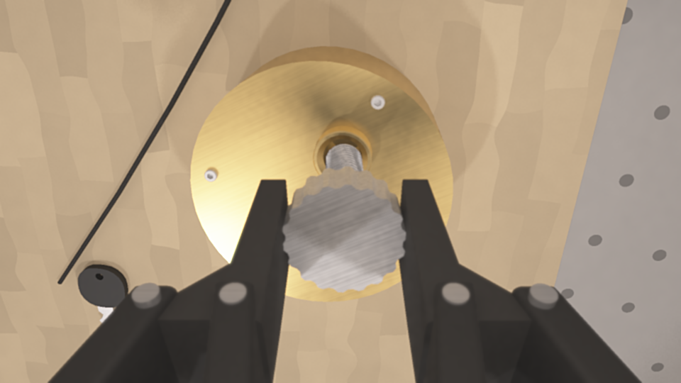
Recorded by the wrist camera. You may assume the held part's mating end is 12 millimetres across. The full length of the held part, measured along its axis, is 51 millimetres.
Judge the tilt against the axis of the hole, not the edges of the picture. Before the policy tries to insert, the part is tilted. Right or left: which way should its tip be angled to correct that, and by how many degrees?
Right, 4 degrees
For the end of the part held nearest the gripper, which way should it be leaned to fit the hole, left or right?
left
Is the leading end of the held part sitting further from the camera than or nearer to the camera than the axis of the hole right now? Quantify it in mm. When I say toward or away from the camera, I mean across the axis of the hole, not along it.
nearer, 1.6 mm
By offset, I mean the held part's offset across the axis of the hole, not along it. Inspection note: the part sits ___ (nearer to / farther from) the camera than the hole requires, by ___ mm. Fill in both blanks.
Nearer to, 1.6 mm
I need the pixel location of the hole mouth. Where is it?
(342, 159)
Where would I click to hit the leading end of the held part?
(344, 160)
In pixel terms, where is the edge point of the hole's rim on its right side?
(361, 163)
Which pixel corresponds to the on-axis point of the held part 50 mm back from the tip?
(344, 238)
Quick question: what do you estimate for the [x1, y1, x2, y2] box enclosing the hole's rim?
[322, 140, 361, 177]
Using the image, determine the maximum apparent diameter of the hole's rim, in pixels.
40 px
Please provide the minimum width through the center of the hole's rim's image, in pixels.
37 px
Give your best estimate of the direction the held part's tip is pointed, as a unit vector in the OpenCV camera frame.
[0.01, -0.42, 0.91]
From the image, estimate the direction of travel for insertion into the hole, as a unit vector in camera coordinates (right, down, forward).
[0.07, -0.42, 0.91]
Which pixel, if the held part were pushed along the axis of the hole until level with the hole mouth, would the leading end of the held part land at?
(345, 155)
